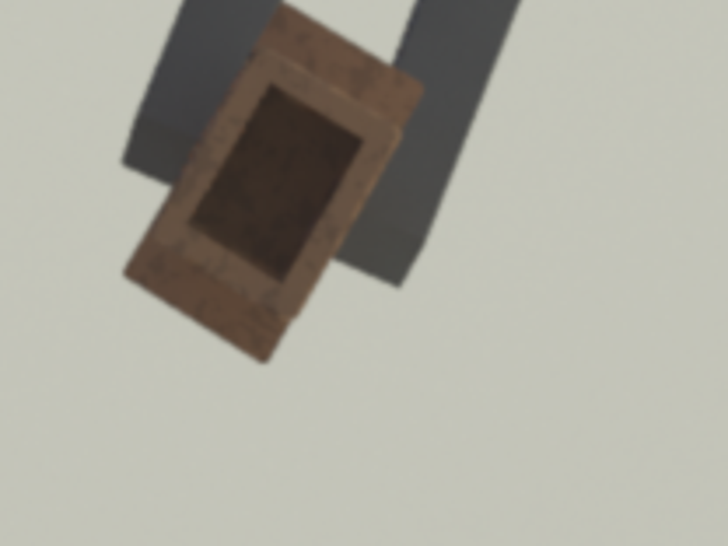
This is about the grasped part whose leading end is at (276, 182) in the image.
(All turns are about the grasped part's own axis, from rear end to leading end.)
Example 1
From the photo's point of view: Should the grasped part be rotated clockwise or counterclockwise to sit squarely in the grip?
counterclockwise
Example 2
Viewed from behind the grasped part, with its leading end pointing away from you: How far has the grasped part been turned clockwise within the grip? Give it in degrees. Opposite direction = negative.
-8
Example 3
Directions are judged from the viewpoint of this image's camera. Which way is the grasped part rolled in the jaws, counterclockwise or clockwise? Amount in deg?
8° clockwise
